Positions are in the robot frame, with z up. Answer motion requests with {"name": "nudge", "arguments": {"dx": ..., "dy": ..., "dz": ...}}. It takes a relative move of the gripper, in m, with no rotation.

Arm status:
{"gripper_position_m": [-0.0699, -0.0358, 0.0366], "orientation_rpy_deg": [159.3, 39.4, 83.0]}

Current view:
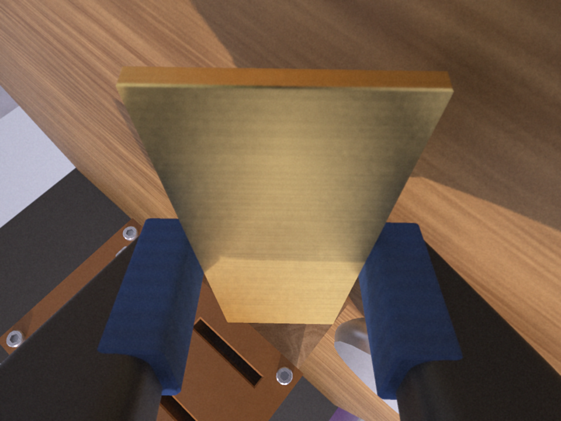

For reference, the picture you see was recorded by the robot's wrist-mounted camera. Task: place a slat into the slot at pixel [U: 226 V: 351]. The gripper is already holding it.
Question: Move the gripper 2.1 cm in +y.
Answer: {"name": "nudge", "arguments": {"dx": 0.0000, "dy": 0.0210, "dz": 0.0000}}
